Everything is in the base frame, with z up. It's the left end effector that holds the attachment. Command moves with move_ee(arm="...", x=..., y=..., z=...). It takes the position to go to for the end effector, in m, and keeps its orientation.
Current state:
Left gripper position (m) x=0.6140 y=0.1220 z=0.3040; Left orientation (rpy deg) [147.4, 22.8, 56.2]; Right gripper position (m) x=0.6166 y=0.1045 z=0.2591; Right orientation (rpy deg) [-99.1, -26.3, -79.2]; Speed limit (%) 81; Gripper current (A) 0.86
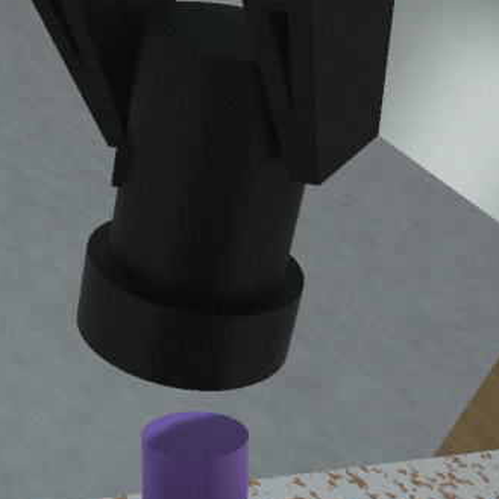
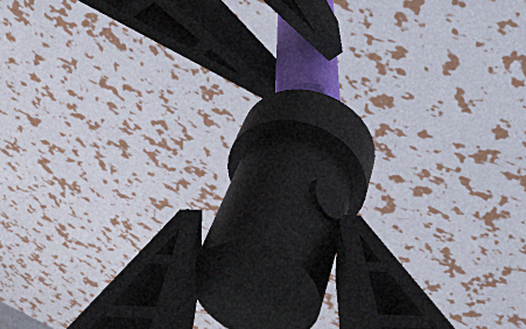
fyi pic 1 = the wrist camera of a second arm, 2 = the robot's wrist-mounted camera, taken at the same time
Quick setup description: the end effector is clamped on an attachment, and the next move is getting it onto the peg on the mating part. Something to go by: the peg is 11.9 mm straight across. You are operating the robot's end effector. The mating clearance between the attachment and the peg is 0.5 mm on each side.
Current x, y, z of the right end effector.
x=0.6166 y=0.1045 z=0.2591
